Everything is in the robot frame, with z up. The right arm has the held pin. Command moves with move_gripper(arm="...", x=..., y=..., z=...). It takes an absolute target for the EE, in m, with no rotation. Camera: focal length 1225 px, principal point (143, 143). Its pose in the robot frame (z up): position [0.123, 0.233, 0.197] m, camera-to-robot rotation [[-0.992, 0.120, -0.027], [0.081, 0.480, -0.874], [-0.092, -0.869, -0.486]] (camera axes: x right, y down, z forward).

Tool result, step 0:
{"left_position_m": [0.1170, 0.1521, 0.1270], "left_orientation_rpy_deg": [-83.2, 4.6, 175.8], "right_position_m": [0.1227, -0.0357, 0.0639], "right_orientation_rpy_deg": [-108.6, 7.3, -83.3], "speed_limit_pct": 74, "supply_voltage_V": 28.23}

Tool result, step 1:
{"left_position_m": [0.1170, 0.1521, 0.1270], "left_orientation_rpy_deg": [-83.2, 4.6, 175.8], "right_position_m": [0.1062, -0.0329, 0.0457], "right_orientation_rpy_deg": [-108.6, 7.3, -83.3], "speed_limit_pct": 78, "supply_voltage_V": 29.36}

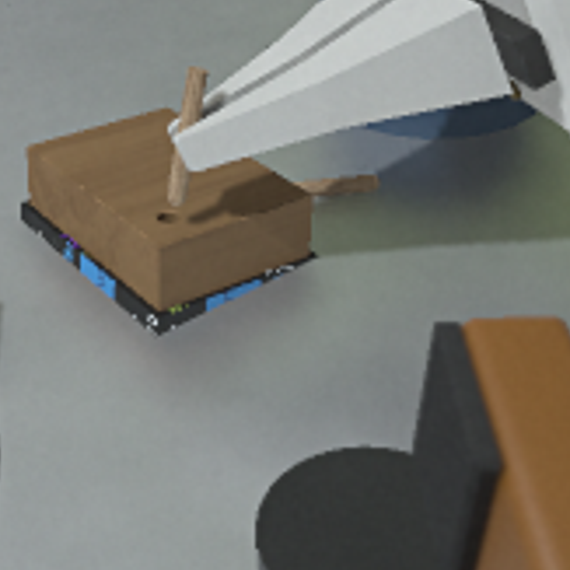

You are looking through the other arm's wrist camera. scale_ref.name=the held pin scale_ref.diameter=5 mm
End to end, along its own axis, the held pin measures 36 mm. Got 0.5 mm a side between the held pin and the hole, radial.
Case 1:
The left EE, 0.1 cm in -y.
move_gripper(arm="left", x=0.1170, y=0.1511, z=0.1270)
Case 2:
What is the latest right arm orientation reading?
[-108.6, 7.3, -83.3]
